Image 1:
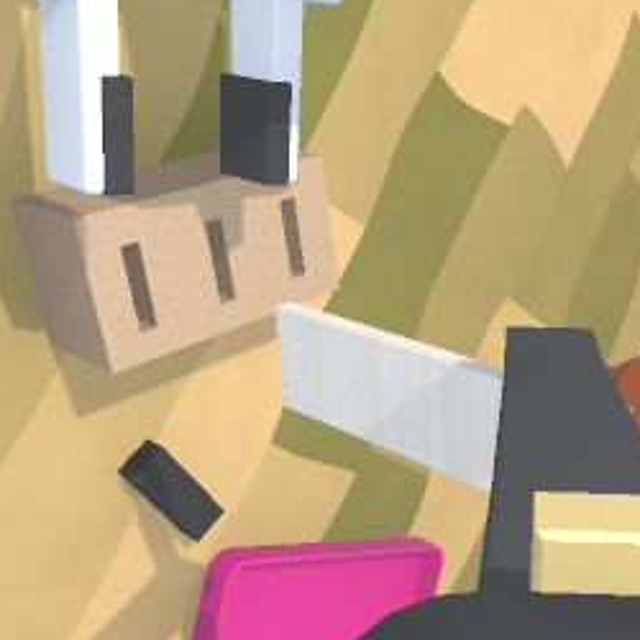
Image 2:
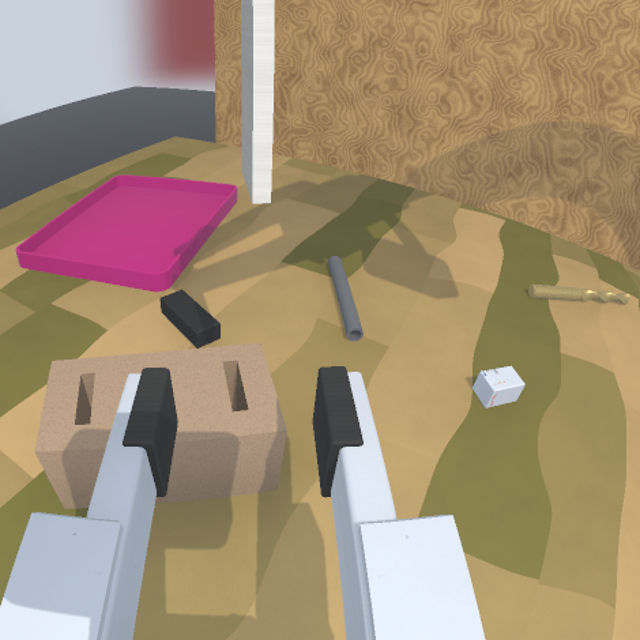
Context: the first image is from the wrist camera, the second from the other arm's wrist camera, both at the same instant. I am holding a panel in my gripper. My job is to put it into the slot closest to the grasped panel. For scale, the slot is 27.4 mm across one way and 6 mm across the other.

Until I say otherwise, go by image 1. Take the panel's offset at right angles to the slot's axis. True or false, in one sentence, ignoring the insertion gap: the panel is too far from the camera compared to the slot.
False, it is not too far from the camera.
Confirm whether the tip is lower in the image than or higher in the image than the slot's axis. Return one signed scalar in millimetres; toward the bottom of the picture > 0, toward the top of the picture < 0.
3.2
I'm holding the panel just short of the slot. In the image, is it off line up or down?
down
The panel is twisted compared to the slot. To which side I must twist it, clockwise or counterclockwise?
Counterclockwise
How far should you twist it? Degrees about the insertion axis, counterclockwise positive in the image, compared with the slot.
+4
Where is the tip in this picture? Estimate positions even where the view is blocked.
(287, 354)
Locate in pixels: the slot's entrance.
(139, 287)
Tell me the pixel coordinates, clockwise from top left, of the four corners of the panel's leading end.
(274, 306), (290, 301), (299, 399), (284, 406)
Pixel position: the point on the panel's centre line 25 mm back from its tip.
(354, 379)
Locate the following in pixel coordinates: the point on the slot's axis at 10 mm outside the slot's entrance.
(157, 294)
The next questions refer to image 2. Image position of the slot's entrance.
(234, 384)
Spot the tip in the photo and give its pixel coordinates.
(255, 186)
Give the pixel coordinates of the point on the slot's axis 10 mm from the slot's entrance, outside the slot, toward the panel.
(235, 365)
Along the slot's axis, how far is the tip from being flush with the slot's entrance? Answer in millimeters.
79.6 mm
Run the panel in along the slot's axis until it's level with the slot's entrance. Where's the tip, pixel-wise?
(247, 382)
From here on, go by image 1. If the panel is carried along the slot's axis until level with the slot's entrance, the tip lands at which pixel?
(124, 293)
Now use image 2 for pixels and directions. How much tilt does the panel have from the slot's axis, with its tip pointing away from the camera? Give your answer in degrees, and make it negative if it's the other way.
0
